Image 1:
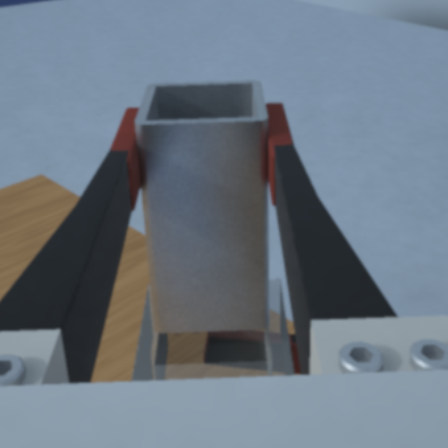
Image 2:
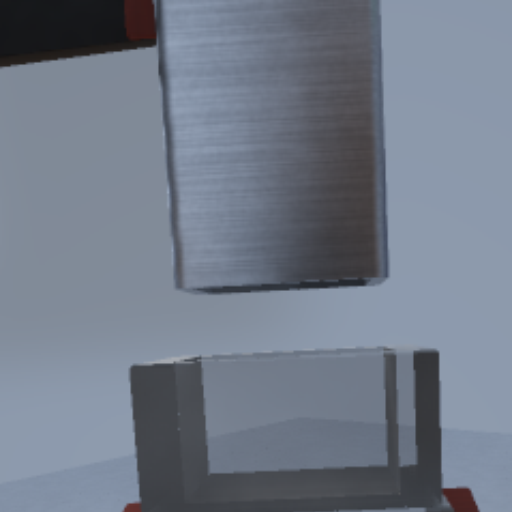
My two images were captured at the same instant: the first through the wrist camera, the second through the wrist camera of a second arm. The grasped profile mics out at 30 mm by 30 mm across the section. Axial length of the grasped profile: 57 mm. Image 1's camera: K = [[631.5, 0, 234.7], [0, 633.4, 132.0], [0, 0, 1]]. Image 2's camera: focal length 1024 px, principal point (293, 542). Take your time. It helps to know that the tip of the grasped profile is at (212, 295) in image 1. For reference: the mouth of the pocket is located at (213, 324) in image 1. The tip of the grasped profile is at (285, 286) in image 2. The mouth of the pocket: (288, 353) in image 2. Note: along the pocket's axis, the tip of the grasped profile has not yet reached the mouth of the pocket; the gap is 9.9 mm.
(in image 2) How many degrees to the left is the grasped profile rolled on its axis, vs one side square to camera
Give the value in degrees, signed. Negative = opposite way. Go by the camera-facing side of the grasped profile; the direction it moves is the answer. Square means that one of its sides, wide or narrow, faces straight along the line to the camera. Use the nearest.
2

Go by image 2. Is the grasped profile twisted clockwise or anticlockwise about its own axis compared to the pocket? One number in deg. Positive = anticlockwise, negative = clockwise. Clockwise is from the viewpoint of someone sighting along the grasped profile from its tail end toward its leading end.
0

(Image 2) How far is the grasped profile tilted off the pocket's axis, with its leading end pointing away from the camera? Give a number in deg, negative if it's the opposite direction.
0

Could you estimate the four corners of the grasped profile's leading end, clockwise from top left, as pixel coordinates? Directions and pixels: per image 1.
(162, 266), (262, 262), (270, 329), (153, 333)

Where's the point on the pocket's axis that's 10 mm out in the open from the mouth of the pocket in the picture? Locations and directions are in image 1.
(212, 294)

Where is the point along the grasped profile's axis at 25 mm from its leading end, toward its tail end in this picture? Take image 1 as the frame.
(208, 216)

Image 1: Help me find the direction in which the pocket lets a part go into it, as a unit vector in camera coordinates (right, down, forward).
[0.03, 0.93, 0.38]

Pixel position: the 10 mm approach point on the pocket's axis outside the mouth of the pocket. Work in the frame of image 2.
(285, 286)

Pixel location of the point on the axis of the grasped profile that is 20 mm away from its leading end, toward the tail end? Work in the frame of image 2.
(277, 147)

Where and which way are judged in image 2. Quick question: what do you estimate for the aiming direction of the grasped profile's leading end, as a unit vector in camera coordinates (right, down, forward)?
[0.05, 0.98, 0.20]

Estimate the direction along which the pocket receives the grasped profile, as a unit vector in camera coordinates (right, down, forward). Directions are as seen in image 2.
[0.05, 0.98, 0.20]

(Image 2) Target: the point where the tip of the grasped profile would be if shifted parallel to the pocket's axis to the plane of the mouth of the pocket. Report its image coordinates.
(288, 353)

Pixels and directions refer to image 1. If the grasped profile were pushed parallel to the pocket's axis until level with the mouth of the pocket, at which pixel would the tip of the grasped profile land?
(213, 324)
